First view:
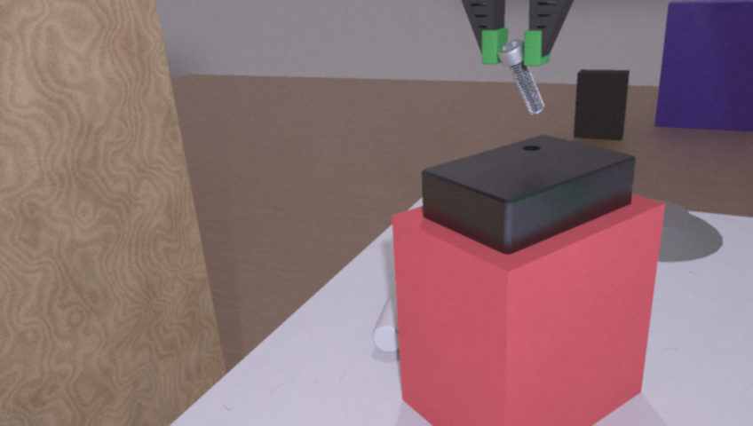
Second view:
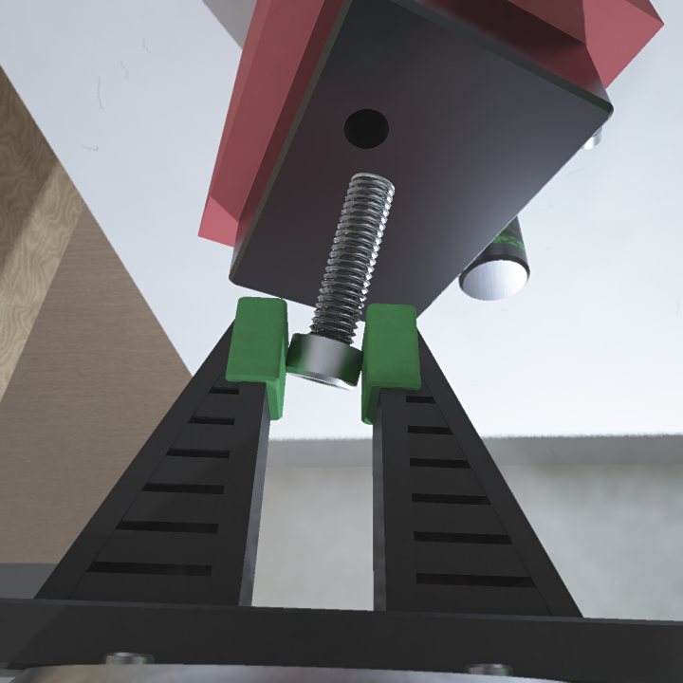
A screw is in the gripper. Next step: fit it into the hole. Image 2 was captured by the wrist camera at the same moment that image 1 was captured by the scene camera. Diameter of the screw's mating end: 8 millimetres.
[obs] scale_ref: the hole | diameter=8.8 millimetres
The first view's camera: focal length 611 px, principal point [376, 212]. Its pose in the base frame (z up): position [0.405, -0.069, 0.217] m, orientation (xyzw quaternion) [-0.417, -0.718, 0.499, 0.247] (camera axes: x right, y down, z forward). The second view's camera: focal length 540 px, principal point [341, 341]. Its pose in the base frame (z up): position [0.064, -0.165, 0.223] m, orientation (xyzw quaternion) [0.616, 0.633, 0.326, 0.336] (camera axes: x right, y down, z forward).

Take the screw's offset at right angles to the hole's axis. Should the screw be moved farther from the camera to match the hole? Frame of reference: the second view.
Yes
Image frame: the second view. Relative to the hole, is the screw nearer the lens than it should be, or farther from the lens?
Nearer
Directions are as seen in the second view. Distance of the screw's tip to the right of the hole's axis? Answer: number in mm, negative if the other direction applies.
1.1
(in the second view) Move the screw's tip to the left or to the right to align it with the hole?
Left
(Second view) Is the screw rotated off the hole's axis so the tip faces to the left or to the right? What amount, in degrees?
15° right
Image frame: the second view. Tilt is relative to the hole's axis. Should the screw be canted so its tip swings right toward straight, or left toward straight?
Left
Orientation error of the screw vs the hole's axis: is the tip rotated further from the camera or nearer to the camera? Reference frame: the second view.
Nearer
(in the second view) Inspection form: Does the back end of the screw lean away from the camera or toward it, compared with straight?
The back end leans 25° away from the camera.
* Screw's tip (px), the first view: [536, 109]
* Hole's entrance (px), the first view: [531, 148]
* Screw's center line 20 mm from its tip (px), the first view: [521, 74]
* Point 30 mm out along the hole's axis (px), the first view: [533, 85]
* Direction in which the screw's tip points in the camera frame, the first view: [0.47, 0.70, 0.54]
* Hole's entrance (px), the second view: [366, 129]
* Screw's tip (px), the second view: [373, 183]
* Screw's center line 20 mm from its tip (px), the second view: [343, 293]
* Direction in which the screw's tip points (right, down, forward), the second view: [0.26, -0.95, 0.14]
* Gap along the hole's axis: 18.5 mm
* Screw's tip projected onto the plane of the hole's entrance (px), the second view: [372, 119]
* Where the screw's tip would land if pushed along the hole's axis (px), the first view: [535, 147]
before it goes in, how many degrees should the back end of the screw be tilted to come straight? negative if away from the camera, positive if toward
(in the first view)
-20°
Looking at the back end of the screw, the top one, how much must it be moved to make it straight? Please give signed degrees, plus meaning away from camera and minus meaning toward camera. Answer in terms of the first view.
+20°
